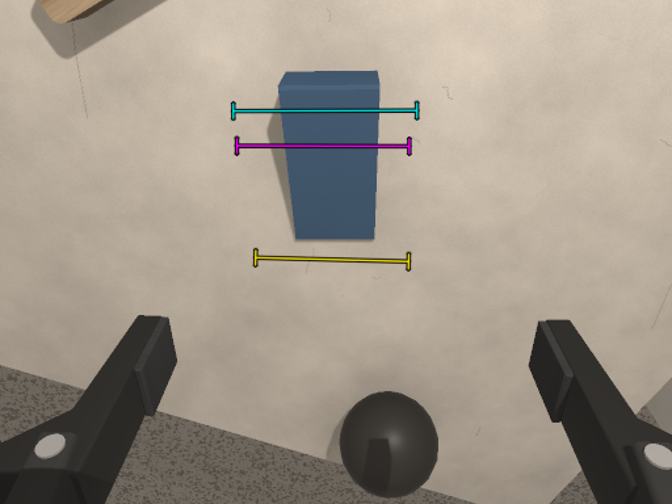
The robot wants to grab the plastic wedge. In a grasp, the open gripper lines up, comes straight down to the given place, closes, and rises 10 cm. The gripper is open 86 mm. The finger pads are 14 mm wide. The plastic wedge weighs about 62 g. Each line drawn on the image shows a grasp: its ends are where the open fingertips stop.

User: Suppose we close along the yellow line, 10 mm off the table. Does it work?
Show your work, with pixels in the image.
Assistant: Open fingertips: [255, 257] and [408, 261]
Way in: clear.
Between the pads: nothing. They close 25 mm to the side of it.
Answer: No.
